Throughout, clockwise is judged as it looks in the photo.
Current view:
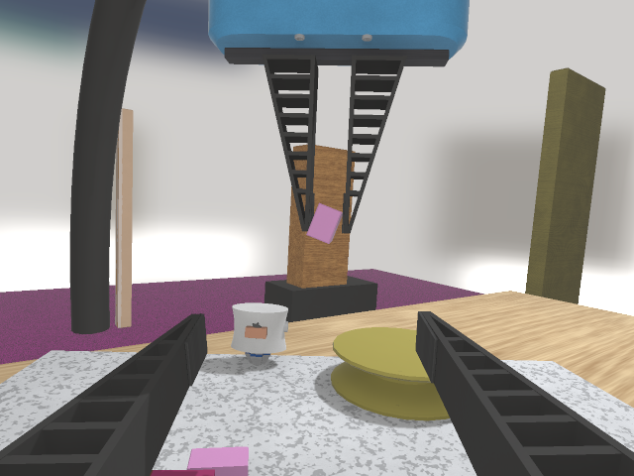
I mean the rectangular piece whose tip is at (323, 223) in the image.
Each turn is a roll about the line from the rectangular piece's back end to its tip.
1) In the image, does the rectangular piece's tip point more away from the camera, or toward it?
Toward
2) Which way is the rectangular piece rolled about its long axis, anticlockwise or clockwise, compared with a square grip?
Clockwise
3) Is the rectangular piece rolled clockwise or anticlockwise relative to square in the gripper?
Clockwise
